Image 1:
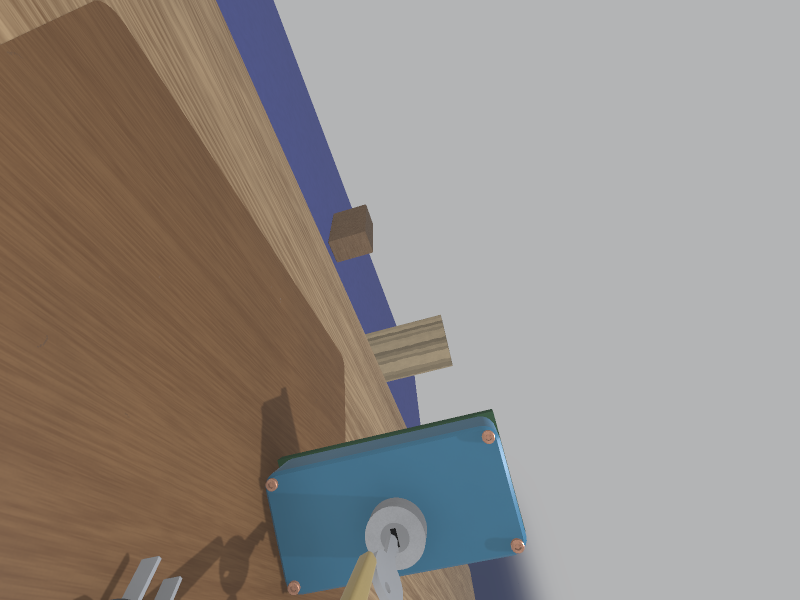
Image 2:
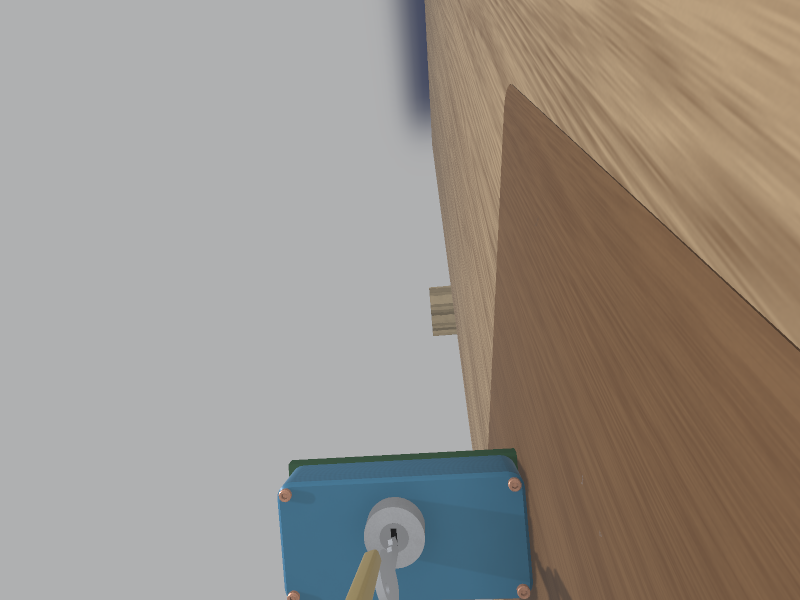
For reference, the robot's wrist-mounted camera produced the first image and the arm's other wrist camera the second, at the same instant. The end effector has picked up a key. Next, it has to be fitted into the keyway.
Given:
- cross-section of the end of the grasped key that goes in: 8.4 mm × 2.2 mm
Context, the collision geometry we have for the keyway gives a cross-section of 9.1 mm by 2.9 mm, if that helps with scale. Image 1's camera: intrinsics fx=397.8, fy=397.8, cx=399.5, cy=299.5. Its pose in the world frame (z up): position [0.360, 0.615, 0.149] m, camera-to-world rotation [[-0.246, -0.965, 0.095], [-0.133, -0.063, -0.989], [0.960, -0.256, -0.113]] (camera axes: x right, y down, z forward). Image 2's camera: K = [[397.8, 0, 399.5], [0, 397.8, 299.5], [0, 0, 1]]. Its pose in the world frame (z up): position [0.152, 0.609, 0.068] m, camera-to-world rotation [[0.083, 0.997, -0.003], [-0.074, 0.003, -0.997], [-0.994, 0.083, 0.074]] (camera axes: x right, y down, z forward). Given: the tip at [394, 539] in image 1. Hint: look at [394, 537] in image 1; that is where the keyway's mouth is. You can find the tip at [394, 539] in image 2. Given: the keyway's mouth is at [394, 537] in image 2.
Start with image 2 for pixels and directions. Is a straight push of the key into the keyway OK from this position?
Not yet. Twist the key 17° clockwise, as seen from its tail end. Then guide it straight in.
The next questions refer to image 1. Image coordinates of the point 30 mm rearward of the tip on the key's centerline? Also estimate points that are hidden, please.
[386, 580]
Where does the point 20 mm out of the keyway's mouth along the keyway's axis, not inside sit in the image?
[388, 561]
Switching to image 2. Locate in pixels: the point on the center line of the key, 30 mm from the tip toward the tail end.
[385, 580]
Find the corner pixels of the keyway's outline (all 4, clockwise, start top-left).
[390, 528], [396, 528], [397, 546], [392, 547]
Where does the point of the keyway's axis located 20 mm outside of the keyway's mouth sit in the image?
[390, 565]
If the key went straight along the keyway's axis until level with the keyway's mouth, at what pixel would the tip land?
[394, 537]
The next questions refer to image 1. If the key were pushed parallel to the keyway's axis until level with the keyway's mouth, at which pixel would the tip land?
[394, 537]
